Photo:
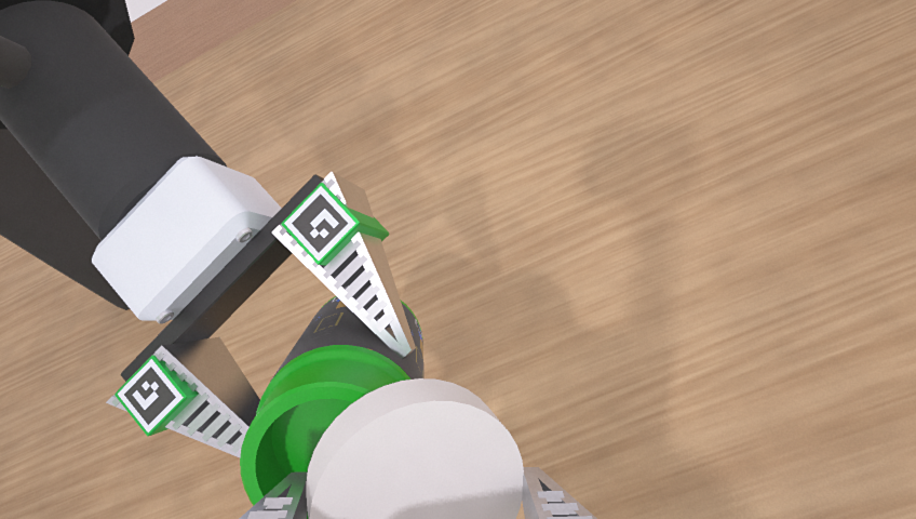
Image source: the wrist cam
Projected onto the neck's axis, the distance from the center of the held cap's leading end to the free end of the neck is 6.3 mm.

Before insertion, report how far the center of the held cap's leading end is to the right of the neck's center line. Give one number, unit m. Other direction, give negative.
0.0193
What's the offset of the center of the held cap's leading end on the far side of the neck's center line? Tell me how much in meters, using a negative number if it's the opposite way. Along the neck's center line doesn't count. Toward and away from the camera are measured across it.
-0.0047
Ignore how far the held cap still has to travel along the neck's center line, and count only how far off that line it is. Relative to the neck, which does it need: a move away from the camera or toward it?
away
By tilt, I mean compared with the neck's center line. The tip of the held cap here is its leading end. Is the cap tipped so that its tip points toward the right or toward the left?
Its tip points toward the left.
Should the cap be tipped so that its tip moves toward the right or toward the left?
Its tip should move toward the right.
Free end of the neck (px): [329, 467]
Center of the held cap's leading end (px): [410, 473]
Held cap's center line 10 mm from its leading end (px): [421, 499]
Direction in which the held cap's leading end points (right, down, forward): [-0.32, -0.20, 0.92]
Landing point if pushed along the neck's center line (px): [410, 459]
